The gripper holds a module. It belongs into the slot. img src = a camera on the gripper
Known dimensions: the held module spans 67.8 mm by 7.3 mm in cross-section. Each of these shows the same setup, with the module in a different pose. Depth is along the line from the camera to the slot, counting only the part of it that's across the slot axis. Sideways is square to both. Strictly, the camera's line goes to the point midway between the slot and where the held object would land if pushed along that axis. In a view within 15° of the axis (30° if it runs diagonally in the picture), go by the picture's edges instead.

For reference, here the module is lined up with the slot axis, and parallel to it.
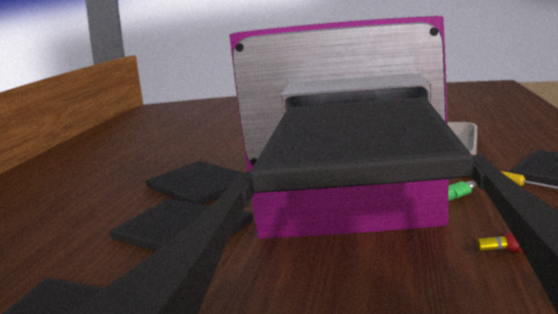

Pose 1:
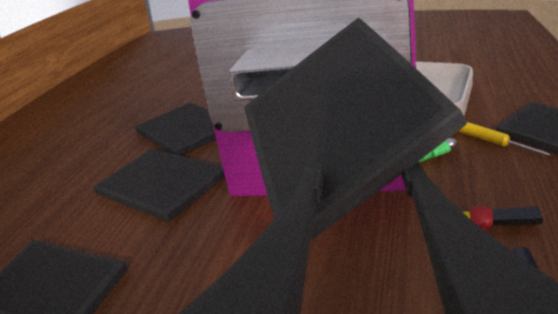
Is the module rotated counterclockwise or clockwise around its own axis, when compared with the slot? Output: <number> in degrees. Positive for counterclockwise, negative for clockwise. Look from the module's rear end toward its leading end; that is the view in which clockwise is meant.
29

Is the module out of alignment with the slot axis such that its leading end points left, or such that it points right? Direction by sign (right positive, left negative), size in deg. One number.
-21

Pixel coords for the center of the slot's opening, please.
(306, 80)

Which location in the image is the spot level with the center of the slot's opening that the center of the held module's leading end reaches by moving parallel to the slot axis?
(307, 60)

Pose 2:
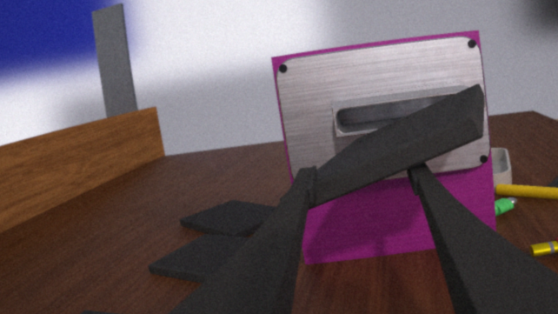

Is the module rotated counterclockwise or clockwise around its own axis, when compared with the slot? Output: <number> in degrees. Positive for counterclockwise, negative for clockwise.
19

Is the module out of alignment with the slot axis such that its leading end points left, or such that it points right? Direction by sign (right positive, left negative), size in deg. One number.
16

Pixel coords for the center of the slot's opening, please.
(407, 112)

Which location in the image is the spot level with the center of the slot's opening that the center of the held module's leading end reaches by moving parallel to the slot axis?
(414, 114)

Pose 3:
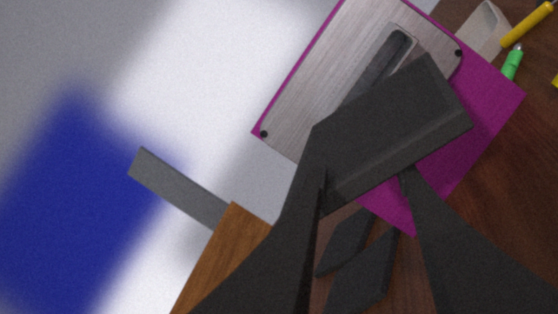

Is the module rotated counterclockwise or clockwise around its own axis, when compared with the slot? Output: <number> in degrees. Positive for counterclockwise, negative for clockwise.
-20

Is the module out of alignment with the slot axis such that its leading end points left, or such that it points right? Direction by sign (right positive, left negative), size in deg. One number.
3

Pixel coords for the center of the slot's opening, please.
(366, 88)

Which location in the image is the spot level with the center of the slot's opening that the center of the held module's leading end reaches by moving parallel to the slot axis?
(369, 84)

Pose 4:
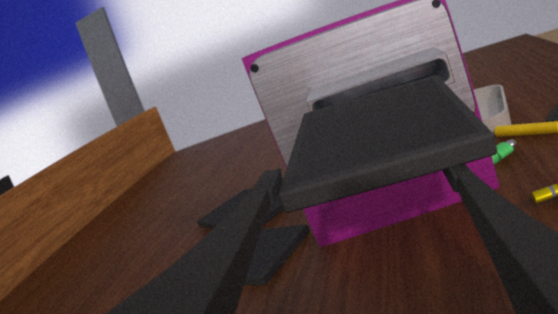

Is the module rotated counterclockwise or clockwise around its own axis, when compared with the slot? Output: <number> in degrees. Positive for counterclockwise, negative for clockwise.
-3

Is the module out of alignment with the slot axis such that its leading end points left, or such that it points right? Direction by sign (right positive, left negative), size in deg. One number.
0

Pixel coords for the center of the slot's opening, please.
(381, 91)

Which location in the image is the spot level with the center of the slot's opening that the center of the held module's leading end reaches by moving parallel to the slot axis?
(370, 94)

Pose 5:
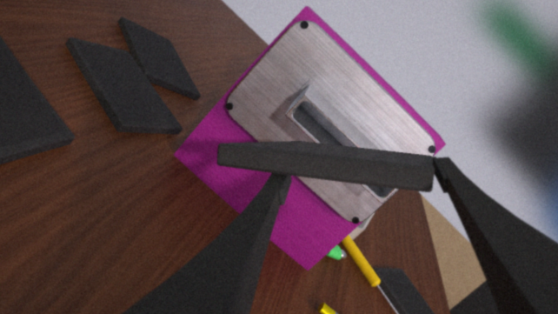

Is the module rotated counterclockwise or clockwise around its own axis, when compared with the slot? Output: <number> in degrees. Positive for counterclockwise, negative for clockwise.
40

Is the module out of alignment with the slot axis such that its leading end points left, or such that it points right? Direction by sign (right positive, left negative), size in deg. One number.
9

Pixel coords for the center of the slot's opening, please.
(344, 151)

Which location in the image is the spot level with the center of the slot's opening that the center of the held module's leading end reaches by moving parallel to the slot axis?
(361, 136)

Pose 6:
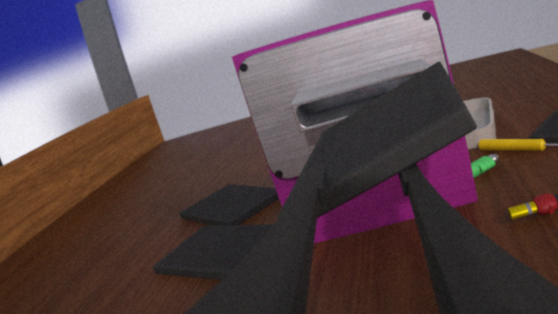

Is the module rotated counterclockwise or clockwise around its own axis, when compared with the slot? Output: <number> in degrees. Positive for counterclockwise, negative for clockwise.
18

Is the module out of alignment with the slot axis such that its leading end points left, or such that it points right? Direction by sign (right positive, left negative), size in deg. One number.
6

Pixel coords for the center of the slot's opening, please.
(364, 99)

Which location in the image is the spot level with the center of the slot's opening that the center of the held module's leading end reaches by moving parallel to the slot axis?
(380, 95)

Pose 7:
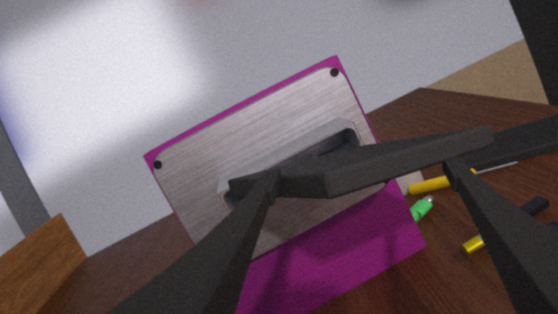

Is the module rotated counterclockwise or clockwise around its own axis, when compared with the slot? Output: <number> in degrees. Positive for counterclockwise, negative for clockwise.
-16

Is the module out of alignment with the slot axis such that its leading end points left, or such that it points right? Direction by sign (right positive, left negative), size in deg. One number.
-18

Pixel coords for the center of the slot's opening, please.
(292, 171)

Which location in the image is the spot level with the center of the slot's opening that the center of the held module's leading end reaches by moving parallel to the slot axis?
(292, 165)
